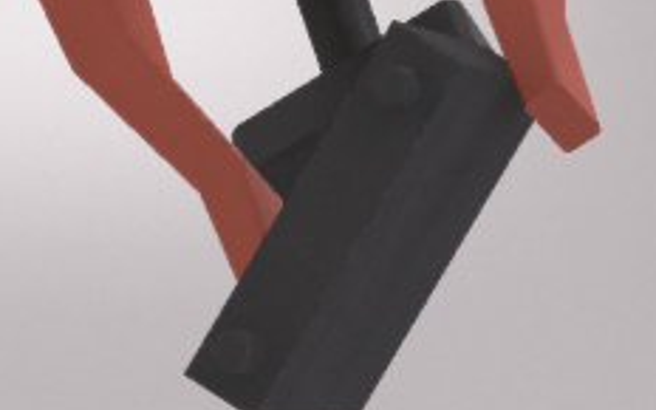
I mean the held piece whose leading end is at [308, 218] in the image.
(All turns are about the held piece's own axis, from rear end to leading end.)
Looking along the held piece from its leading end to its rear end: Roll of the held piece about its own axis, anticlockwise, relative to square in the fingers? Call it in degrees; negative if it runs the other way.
27
